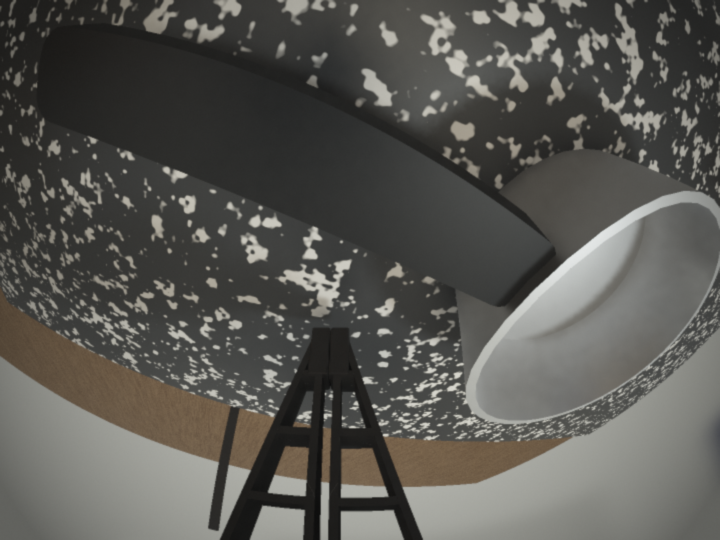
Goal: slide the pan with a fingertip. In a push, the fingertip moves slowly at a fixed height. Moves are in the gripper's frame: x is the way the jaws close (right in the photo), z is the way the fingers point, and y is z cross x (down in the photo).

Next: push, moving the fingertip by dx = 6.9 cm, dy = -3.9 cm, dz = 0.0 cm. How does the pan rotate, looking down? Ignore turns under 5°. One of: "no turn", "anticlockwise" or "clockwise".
clockwise

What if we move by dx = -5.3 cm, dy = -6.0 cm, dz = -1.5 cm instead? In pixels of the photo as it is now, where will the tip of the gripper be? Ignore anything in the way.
[147, 241]

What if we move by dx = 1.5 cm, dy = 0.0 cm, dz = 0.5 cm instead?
[367, 327]
